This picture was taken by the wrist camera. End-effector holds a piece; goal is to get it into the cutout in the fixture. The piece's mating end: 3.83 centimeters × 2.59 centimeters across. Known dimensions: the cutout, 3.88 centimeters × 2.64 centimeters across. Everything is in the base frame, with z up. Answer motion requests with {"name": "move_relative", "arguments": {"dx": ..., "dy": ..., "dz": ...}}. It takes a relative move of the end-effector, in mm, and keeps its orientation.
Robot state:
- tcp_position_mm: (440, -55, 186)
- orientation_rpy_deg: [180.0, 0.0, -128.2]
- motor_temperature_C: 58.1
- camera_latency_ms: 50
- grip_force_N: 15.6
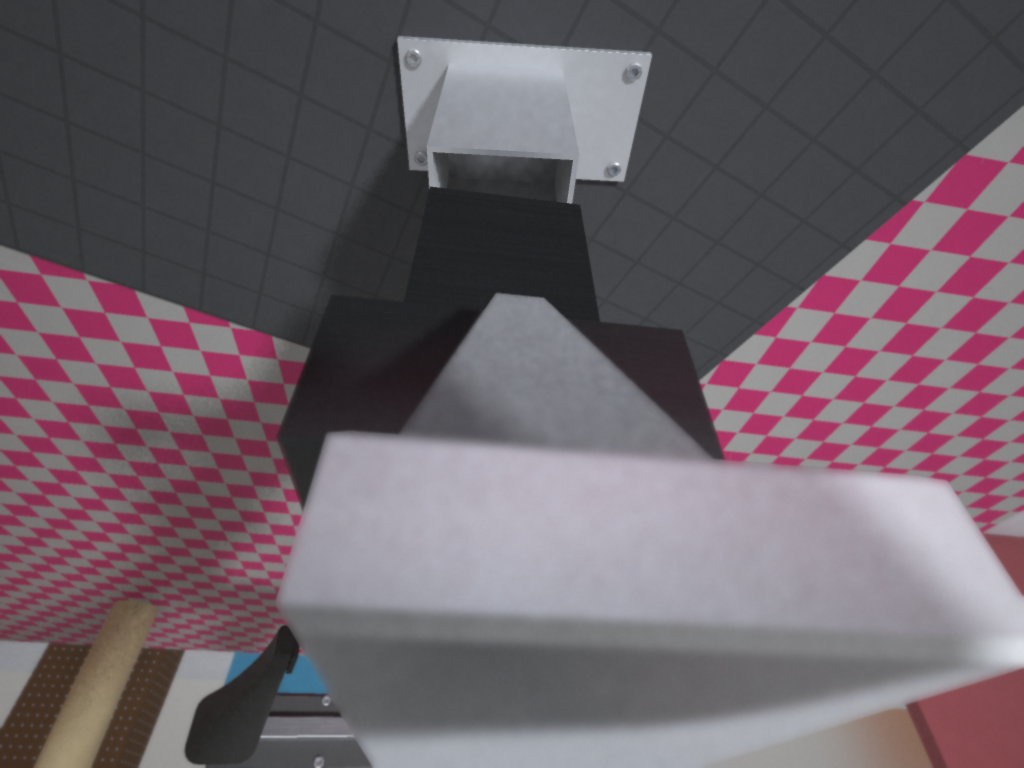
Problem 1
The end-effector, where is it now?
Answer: (440, -55, 186)

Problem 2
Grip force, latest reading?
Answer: 15.6 N

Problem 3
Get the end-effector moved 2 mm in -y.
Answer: {"name": "move_relative", "arguments": {"dx": 0, "dy": -2, "dz": 0}}
